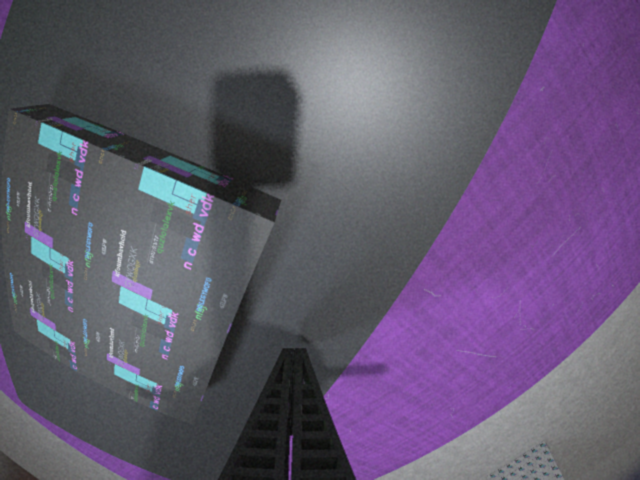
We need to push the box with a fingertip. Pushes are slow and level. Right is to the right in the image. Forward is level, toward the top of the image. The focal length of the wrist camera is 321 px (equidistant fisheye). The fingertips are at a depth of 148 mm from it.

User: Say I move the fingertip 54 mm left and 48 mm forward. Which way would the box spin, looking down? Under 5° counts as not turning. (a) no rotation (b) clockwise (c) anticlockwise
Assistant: c

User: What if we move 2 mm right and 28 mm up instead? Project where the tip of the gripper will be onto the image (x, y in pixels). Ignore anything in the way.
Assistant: [298, 401]

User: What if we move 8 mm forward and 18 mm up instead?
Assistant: [292, 372]

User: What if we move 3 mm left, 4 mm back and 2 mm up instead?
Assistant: [289, 366]

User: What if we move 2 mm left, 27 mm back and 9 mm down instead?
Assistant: [294, 380]
